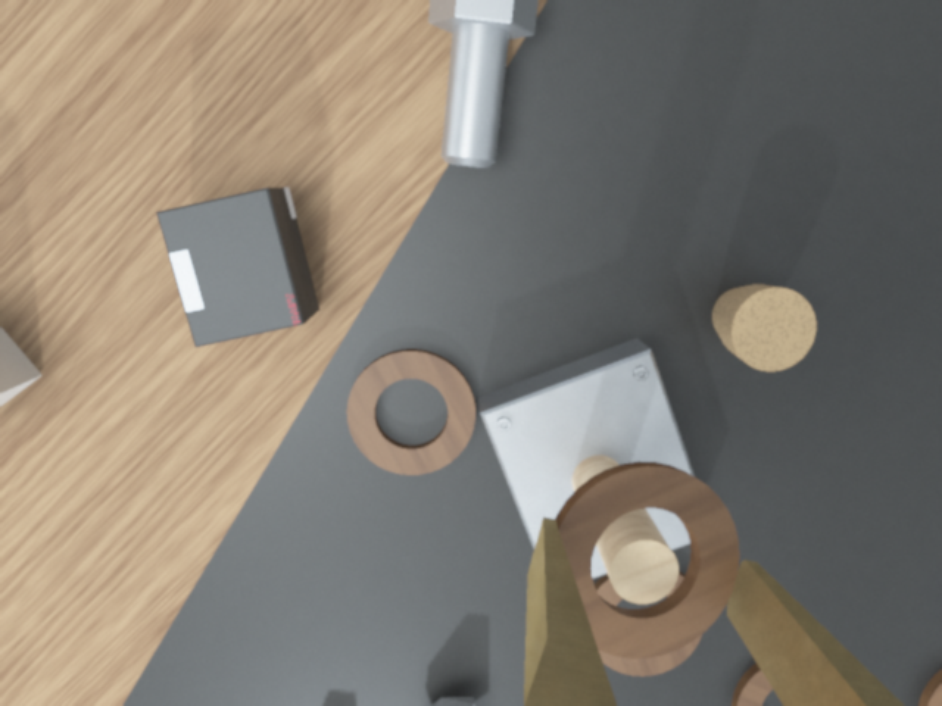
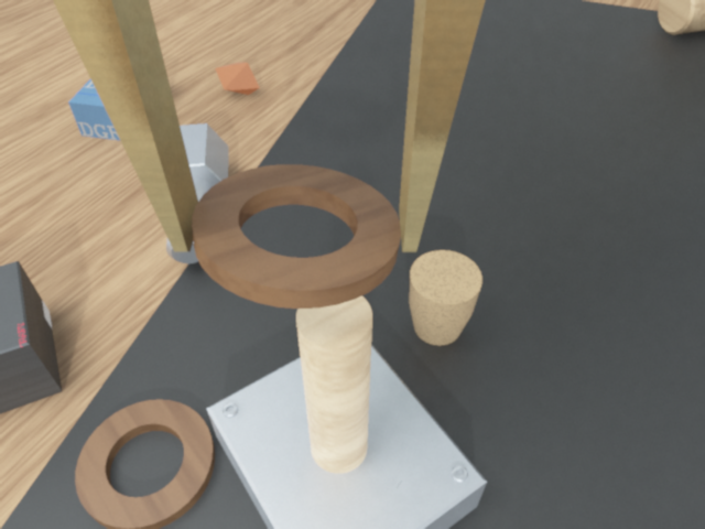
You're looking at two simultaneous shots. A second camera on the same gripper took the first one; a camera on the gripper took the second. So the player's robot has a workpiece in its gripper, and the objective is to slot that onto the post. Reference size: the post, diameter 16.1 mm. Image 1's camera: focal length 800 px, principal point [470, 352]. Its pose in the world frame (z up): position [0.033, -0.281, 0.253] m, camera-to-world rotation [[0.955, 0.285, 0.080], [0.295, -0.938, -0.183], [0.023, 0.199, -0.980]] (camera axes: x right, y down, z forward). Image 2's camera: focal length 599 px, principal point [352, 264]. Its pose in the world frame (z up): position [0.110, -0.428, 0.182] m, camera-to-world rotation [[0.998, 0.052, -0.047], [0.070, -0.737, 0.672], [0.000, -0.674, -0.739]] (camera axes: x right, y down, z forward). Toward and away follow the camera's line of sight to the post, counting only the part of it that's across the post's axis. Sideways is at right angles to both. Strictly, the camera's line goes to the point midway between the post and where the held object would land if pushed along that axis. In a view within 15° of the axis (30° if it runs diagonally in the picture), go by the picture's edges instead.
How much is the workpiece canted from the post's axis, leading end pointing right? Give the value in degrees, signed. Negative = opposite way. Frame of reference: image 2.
-7

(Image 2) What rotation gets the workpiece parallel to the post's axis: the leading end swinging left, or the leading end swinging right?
Right

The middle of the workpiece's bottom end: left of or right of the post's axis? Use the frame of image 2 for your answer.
Left

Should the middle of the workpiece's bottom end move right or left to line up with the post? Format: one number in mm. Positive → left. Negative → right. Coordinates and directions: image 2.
-6.5

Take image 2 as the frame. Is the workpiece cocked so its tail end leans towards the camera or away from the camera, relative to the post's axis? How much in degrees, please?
7° away

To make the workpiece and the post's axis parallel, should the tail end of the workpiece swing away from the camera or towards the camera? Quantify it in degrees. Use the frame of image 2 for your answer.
7° towards

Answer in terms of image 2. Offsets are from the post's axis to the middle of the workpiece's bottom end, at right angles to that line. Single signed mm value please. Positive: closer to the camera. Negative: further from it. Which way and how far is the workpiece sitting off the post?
-10.1
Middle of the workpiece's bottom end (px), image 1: [638, 555]
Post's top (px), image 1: [644, 572]
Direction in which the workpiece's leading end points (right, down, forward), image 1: [-0.15, -0.10, 0.98]
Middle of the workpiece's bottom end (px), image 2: [297, 238]
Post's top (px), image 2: [334, 316]
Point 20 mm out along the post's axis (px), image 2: [331, 250]
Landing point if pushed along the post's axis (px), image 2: [301, 282]
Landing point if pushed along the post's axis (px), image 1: [624, 528]
